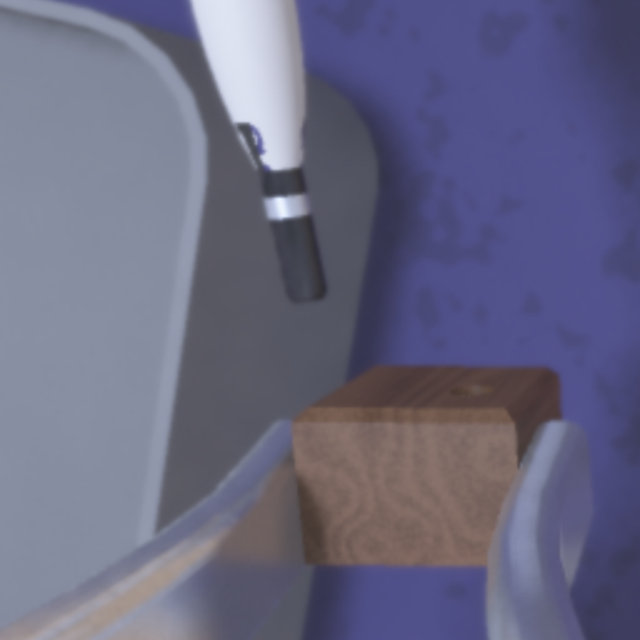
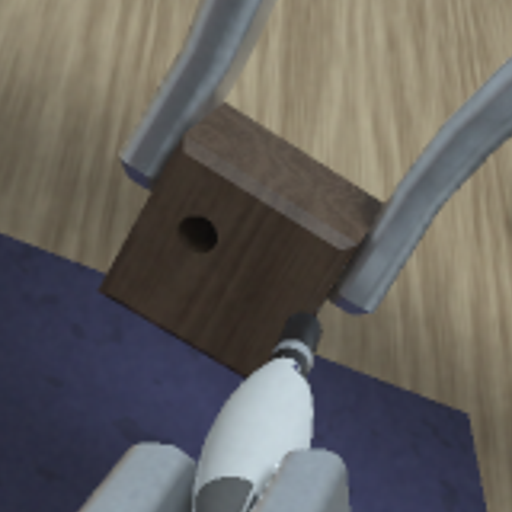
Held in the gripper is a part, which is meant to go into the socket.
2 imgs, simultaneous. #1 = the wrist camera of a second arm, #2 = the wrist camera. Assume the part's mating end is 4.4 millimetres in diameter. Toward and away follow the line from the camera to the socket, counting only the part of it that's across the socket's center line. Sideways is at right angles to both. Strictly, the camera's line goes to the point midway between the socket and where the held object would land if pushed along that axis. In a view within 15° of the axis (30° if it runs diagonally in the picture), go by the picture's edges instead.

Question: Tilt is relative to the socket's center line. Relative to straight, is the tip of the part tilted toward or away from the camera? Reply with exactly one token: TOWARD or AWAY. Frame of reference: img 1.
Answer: AWAY
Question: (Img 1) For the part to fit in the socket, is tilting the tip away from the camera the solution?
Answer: No
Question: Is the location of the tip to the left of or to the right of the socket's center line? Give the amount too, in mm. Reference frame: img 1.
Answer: 16.5 mm left
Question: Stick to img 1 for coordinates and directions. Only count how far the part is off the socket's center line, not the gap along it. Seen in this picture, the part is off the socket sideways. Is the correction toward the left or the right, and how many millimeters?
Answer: Toward the right, 16.5 mm
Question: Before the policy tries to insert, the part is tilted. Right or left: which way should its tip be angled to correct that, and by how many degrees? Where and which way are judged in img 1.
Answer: Left, 6 degrees
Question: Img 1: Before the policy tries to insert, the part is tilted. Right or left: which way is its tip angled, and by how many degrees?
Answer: Right, 6 degrees
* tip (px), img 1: (308, 299)
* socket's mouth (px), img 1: (471, 390)
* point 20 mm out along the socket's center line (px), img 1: (460, 216)
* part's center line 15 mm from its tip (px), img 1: (278, 163)
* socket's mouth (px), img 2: (197, 234)
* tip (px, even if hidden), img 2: (304, 326)
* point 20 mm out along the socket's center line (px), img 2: (139, 292)
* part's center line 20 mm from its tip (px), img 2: (277, 397)
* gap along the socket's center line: 10.8 mm
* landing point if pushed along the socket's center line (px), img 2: (326, 294)
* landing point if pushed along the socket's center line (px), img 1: (317, 393)
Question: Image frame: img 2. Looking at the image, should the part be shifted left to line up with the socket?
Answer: Yes
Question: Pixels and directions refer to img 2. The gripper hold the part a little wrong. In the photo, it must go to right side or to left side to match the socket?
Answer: Left side
